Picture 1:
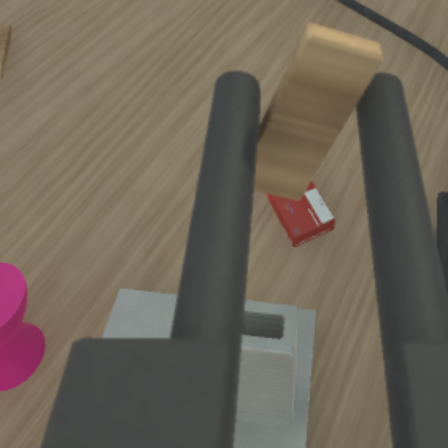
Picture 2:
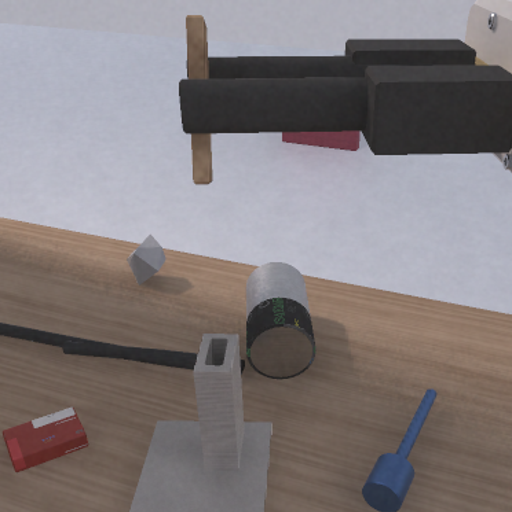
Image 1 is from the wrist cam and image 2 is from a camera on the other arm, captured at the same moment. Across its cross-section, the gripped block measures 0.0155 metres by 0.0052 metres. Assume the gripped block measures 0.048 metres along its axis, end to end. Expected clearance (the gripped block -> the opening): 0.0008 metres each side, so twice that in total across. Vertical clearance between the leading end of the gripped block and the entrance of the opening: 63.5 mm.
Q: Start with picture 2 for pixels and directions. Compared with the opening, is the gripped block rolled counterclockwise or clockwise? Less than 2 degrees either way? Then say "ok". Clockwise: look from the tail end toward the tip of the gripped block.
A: Counterclockwise

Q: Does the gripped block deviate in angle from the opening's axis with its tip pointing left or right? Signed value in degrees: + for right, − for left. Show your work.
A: Tip at [203, 183]
30 mm back along its center line: [199, 84]
If it were straight, that would be at [194, 86]
The difference has a component of 4.7 px right
At about 3.36 px/mm, that's 4.7 / 3.36 = 1.4 mm
Its tail end leans asin(1.4 / 30) = 3° that way, so its tip points left
Final answer: -3

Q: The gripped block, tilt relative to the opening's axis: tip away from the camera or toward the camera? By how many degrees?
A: Toward, 19 degrees

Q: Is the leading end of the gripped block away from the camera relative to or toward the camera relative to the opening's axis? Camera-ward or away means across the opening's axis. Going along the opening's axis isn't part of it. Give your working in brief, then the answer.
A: Picture 2: tip at [203, 183], opening at [216, 351]
Picture 1: tip at [268, 186], opening at [255, 324]
Let g be the gap along the axis, d the offset away from picture 2's camera, and s the offset to the right in picture 2
s ≈ 0.5 mm
In picture 2 it looks 54.2 mm out along the axis: 0.81 g + 0.59 d = 54.2
In picture 1 it looks 4.6 mm across the axis (right is positive): 1.0 d - 0.03 s = 4.6
Solving: g = 63.6 mm, d = 4.6 mm
Final answer: Away
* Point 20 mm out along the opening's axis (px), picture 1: [253, 286]
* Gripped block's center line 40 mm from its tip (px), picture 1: [331, 68]
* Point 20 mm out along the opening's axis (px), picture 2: [212, 305]
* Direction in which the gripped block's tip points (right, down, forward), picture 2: [0.00, 0.97, 0.26]
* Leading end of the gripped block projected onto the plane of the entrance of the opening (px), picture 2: [217, 344]
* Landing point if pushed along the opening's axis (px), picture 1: [271, 324]
